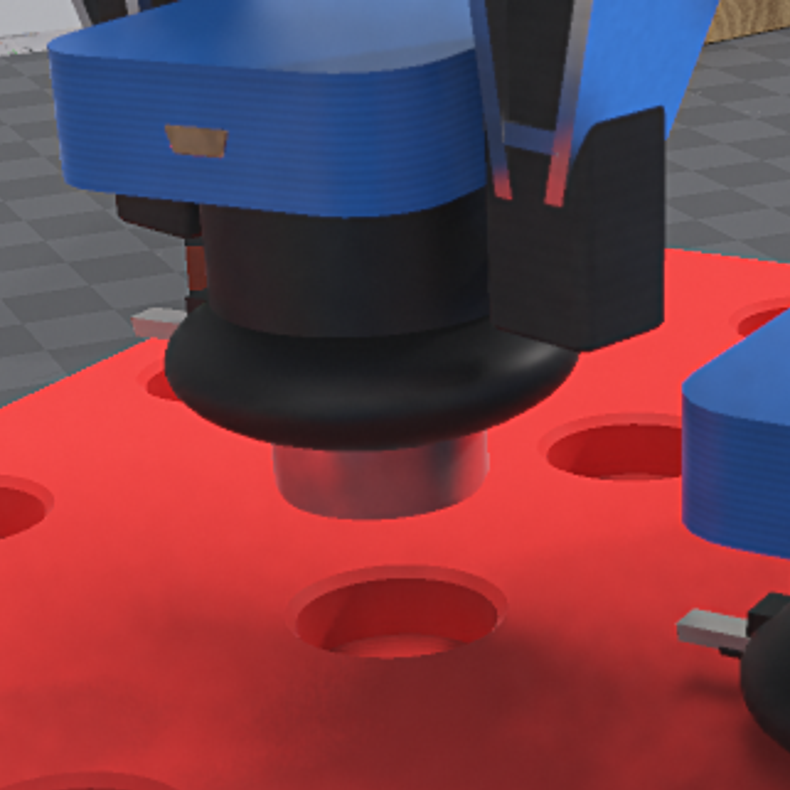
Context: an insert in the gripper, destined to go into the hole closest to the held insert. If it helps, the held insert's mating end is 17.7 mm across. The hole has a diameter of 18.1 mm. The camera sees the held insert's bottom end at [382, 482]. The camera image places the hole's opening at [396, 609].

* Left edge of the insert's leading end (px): [280, 489]
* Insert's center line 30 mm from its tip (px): [357, 119]
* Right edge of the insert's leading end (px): [483, 476]
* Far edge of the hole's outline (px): [393, 568]
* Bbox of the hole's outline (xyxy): [294, 568, 496, 652]
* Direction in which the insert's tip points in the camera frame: [0.05, 0.90, 0.44]
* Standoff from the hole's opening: 15.6 mm
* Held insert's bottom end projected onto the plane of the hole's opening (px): [391, 652]

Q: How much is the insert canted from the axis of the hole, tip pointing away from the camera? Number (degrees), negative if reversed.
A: -1

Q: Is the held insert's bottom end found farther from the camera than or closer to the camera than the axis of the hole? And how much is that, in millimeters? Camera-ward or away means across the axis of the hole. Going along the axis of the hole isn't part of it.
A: Closer, 8.9 mm

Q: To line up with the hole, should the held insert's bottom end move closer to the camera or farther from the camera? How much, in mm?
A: Farther, 8.9 mm
